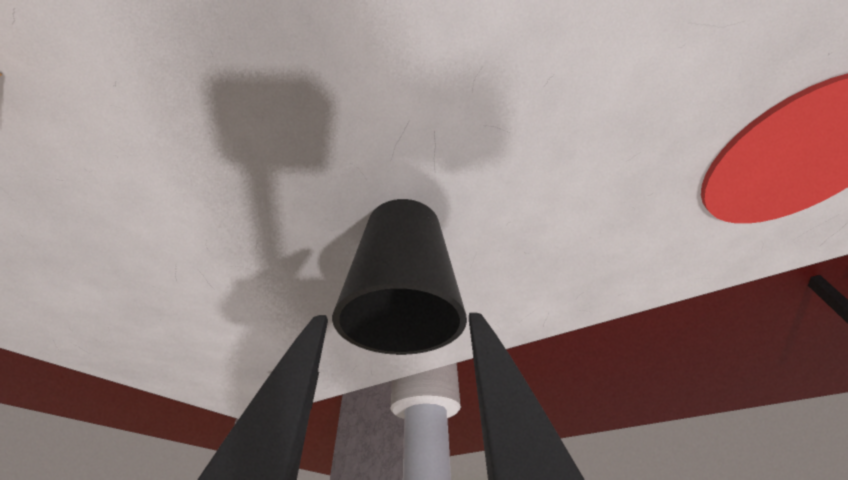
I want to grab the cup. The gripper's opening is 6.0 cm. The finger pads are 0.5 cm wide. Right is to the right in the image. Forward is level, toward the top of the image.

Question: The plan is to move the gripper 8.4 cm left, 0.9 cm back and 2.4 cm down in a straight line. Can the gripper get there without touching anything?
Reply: No.
